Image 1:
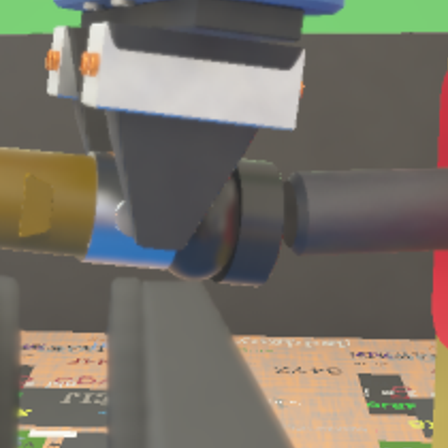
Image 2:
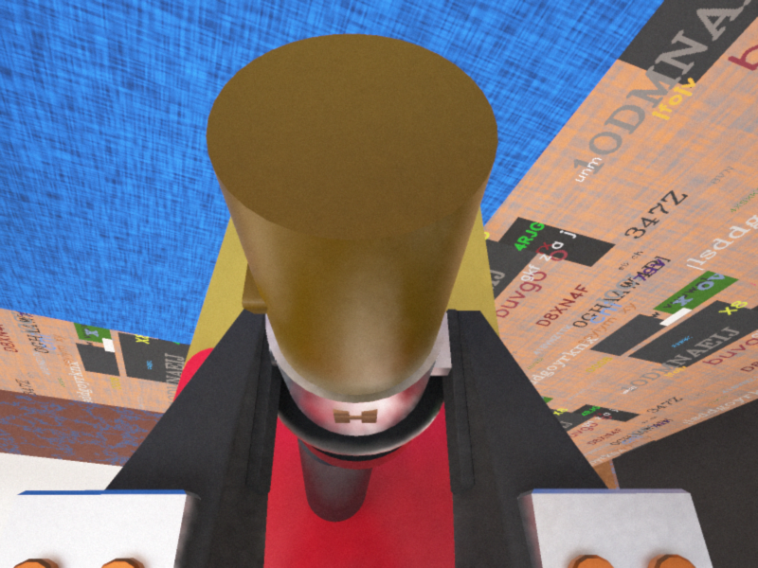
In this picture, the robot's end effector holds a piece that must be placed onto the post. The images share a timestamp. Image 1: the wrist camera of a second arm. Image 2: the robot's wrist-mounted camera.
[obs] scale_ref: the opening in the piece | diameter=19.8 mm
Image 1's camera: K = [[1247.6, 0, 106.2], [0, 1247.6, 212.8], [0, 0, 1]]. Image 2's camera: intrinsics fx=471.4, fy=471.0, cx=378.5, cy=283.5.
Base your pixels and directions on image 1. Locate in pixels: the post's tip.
x=288, y=213
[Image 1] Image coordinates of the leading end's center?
x=263, y=224
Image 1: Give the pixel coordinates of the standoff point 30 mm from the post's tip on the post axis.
x=161, y=217
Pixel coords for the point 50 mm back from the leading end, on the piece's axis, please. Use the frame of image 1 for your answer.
x=54, y=203
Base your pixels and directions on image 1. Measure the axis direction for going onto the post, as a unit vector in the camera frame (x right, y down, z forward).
[0.99, -0.03, 0.13]
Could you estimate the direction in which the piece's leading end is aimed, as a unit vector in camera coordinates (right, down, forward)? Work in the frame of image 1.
[0.98, 0.10, 0.20]
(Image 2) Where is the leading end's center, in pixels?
x=358, y=398
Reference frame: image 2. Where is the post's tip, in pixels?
x=339, y=419
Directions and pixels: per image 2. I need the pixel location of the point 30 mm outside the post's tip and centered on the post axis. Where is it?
x=342, y=353
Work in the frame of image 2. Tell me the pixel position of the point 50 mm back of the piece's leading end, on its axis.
x=356, y=288
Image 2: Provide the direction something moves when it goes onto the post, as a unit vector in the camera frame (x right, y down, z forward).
[-0.08, 0.60, 0.79]
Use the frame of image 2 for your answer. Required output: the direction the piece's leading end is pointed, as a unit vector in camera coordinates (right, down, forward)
[-0.03, 0.49, 0.87]
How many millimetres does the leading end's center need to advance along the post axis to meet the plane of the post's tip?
5 mm
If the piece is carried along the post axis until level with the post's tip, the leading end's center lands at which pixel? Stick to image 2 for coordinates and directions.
x=357, y=407
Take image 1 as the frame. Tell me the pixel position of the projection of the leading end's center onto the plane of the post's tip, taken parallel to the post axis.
x=283, y=223
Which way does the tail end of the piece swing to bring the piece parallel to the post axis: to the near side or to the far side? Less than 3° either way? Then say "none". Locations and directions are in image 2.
Far side
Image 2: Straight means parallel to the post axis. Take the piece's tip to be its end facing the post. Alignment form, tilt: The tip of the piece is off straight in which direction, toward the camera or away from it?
The tip is off straight by 8° away from the camera.
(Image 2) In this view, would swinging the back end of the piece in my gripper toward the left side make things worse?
Yes
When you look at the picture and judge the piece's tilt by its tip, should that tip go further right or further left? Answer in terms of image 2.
The tip should go further left.
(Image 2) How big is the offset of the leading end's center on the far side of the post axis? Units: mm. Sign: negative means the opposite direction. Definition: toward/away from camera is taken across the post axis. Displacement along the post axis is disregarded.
+3
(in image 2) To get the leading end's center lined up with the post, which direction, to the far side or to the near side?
Near side
